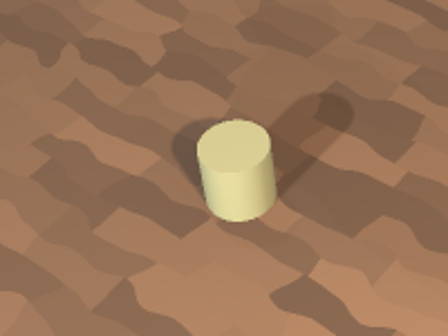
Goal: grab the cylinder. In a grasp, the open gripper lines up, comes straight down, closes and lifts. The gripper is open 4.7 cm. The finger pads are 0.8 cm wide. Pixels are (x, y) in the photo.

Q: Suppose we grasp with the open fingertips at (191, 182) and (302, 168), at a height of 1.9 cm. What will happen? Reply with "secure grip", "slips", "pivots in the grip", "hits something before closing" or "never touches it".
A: secure grip
